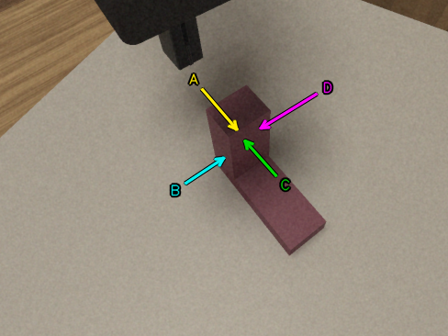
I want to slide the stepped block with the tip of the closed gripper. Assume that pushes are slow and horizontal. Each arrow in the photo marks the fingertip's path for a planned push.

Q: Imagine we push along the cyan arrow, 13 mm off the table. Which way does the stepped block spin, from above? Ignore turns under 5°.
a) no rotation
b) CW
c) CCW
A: b
